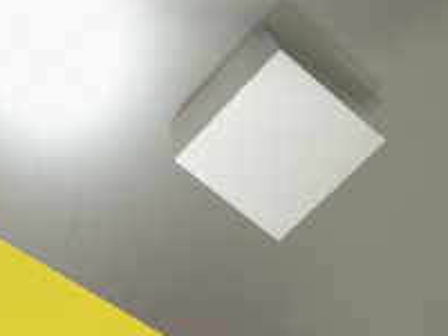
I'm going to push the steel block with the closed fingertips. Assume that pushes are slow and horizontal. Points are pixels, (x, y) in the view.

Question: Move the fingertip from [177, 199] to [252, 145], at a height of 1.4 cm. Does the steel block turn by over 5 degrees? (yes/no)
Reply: no

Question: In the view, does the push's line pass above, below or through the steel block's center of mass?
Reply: Through it

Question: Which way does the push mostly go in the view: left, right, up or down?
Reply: right
